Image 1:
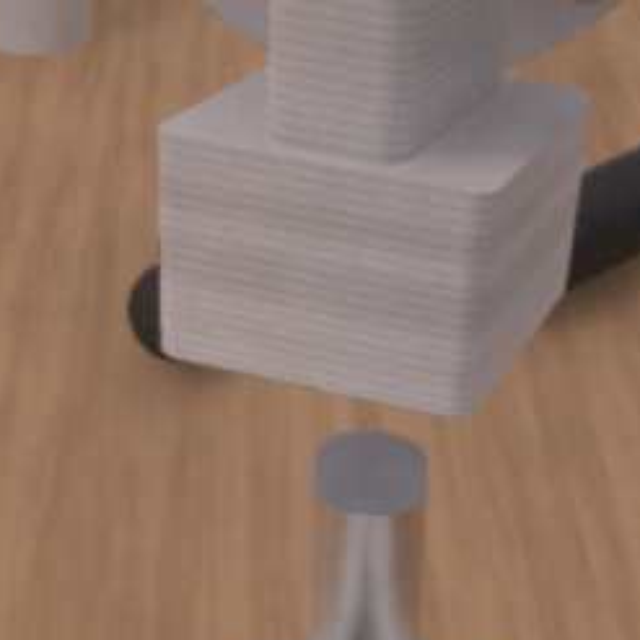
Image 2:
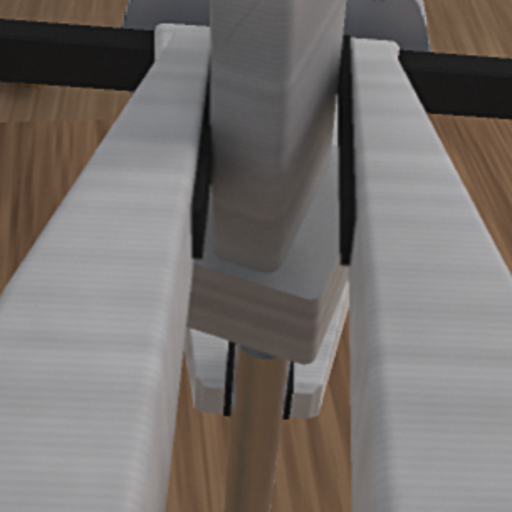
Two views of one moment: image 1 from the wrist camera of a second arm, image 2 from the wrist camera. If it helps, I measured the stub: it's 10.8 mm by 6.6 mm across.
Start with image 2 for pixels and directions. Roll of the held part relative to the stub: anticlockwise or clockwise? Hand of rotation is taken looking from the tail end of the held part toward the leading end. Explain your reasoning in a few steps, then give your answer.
Across its leading end, its midline runs from x=201, y=249 to x=342, y=292
Matched to the stub, that would run from x=195, y=267 to x=346, y=273
So it's rolled about 18° clockwise
Answer: Clockwise
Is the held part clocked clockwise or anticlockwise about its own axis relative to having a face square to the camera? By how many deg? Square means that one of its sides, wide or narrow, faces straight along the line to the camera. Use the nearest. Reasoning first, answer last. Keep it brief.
Across its leading end, its midline runs from x=201, y=249 to x=342, y=292
Square to the camera, that would run from x=195, y=267 to x=346, y=273
So it's rolled about 18° clockwise
Answer: 18 deg clockwise
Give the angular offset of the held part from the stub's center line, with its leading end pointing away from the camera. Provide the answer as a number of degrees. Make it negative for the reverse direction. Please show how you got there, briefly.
If it were straight, the held part would be seen about 39° from end-on
It's seen about 39° from end-on
Its tail end leans 39 - 39 = 0°
Answer: 0
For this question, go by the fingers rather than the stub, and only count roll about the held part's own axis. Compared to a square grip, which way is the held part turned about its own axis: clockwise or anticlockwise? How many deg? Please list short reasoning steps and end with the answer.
Across its leading end, its midline runs from x=201, y=249 to x=342, y=292
Square in the fingers, that would run from x=195, y=267 to x=346, y=273
So it's rolled about 18° clockwise
Answer: 18 deg clockwise
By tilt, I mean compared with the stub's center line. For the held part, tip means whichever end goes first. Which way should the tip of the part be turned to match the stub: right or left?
Left
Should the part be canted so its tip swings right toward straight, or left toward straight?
Left
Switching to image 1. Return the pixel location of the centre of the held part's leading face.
x=376, y=320
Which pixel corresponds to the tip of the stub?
x=370, y=471
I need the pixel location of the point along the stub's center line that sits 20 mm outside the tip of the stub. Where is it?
x=384, y=110
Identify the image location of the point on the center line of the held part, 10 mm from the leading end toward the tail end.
x=390, y=130
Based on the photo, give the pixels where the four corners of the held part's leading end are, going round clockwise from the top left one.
x=153, y=356, x=303, y=236, x=568, y=289, x=467, y=426
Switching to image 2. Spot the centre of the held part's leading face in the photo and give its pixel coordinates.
x=270, y=270
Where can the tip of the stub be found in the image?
x=265, y=320
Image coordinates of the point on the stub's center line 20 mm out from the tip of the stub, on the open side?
x=277, y=202
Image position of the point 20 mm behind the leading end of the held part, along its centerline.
x=277, y=139
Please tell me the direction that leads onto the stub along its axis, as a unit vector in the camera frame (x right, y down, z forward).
[-0.09, 0.74, 0.66]
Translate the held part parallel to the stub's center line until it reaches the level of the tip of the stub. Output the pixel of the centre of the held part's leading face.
x=265, y=320
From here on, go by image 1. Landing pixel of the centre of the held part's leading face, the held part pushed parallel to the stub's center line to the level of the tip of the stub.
x=370, y=471
